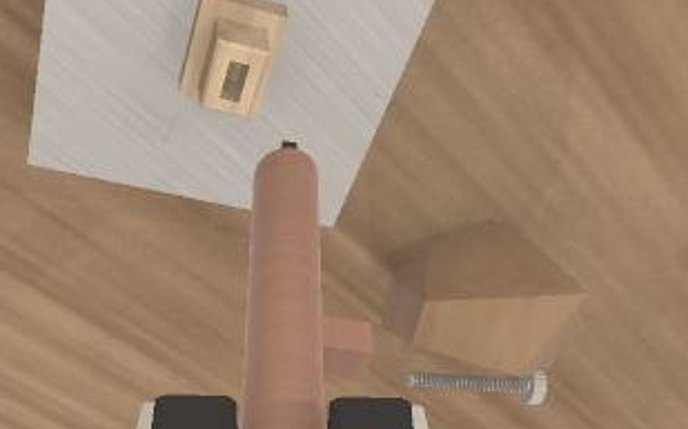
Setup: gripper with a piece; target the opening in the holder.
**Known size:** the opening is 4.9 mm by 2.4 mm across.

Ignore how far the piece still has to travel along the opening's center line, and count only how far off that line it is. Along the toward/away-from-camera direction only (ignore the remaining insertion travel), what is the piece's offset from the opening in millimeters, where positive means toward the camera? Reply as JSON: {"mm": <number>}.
{"mm": -9.0}
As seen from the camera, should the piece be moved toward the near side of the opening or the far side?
near
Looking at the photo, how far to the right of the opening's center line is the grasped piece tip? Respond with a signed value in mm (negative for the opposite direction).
5.1
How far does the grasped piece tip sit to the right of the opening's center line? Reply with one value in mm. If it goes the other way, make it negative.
5.1
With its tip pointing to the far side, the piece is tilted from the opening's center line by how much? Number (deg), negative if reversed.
0
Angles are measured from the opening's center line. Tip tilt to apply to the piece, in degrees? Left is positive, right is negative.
+5°
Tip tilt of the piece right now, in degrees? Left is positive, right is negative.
-5°
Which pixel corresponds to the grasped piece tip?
(286, 155)
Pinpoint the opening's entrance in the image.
(234, 82)
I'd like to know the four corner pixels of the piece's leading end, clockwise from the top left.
(282, 139), (296, 142), (289, 171), (275, 168)
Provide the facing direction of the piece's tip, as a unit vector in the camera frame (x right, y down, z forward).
[0.02, -0.79, 0.61]
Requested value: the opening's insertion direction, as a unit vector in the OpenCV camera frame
[-0.07, -0.78, 0.62]
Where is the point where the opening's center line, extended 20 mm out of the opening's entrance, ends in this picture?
(243, 186)
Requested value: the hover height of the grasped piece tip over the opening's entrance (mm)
2.6
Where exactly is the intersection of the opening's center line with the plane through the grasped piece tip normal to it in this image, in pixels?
(235, 94)
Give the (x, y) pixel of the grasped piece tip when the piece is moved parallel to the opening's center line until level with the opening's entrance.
(284, 143)
